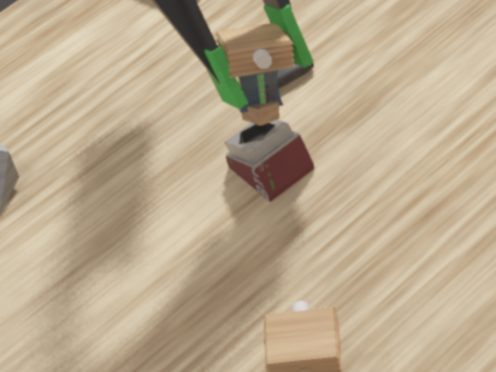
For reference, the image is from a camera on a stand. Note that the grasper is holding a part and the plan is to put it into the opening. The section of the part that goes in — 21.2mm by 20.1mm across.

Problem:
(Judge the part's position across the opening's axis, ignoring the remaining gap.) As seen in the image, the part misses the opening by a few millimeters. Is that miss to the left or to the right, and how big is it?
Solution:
To the right, 6.7 mm

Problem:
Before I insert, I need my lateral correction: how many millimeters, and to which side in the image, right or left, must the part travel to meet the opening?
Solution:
6.7 mm, left

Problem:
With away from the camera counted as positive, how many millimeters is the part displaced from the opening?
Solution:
-4.2 mm

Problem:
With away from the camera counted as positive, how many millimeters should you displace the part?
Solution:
4.2 mm

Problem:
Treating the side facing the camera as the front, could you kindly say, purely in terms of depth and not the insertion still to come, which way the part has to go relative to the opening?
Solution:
Toward the back

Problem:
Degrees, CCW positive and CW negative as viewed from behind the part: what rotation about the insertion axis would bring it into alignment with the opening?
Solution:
19°

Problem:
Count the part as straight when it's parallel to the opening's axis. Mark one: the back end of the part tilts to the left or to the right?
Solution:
right

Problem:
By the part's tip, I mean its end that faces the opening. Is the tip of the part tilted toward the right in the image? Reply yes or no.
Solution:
no

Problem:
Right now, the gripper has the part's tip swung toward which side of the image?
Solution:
Left
